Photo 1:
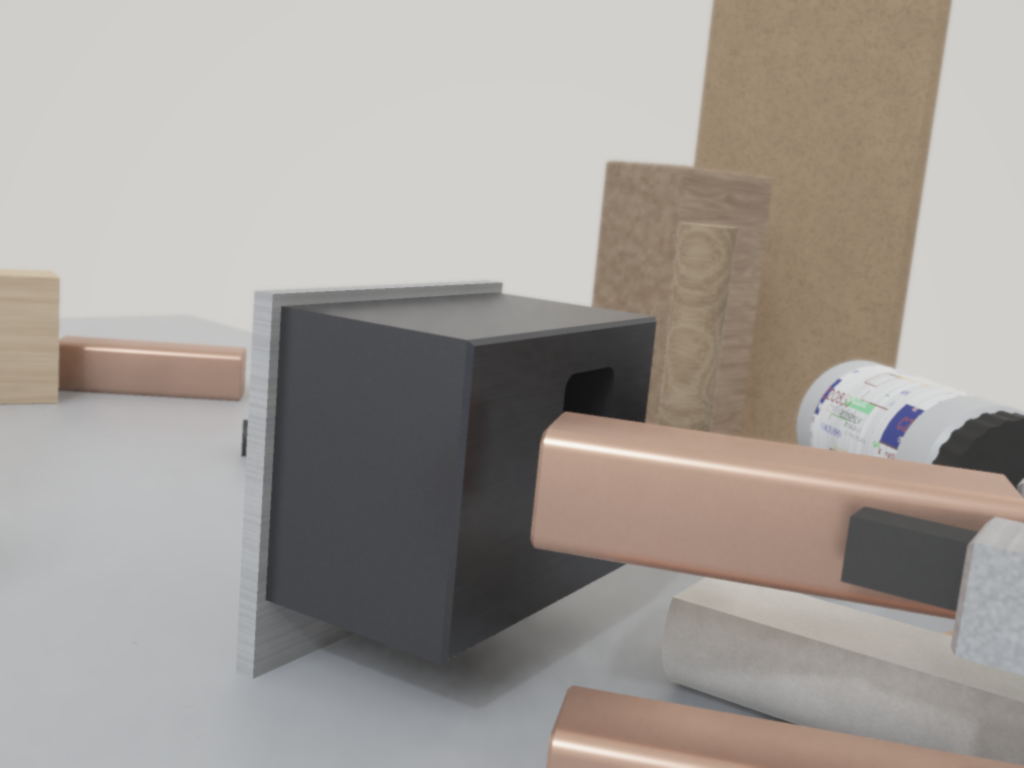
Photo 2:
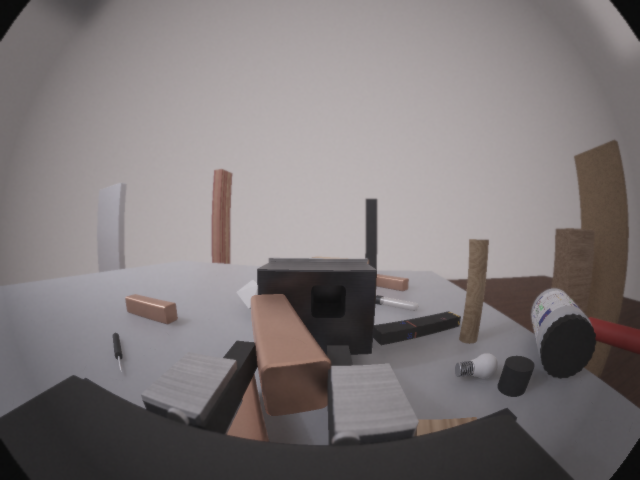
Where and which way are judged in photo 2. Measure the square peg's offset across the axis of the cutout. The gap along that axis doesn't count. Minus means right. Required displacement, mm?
-36.6 mm
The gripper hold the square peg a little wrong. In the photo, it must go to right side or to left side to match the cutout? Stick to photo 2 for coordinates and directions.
Right side
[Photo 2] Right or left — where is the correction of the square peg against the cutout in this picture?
Right
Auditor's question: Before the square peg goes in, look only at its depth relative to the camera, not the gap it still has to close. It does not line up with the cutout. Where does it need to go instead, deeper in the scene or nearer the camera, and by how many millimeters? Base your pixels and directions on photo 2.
Nearer the camera, 15.0 mm
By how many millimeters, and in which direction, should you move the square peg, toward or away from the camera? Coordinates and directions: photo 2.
15.0 mm toward the camera
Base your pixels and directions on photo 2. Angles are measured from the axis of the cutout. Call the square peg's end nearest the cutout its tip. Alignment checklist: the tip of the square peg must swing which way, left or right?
right
